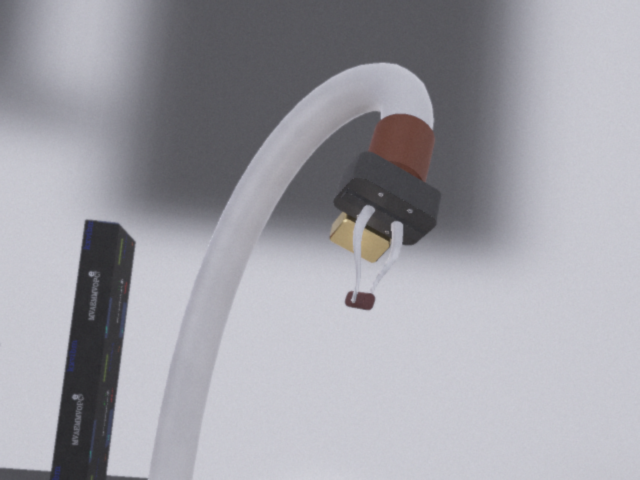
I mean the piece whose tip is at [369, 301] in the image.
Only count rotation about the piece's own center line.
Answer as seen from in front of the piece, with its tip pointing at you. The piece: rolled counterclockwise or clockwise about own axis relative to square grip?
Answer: counterclockwise
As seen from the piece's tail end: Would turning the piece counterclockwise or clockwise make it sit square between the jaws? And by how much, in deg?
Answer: counterclockwise, 7°
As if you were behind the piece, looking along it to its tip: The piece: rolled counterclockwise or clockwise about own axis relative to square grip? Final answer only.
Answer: clockwise
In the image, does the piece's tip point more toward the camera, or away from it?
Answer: toward
